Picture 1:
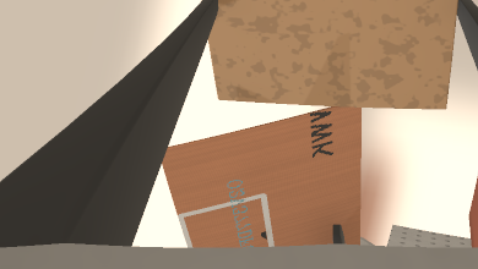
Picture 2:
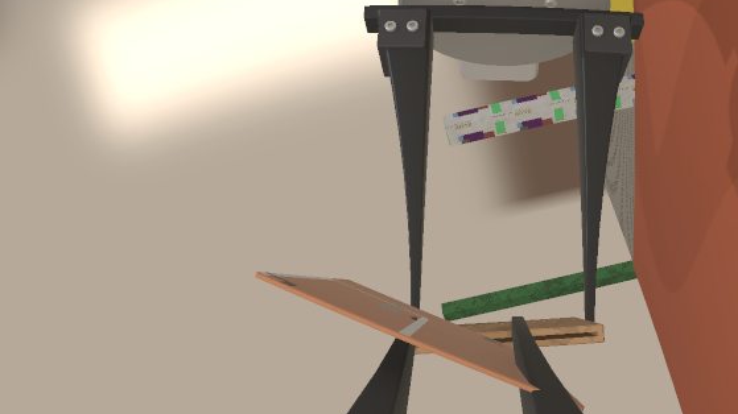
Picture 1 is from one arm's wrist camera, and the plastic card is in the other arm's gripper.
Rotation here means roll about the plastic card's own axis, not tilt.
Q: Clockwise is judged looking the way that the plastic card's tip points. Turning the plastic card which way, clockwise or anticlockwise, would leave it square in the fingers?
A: anticlockwise

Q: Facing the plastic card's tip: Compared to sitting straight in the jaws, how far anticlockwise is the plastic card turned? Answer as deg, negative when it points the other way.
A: 23

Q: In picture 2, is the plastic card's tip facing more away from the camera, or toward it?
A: away
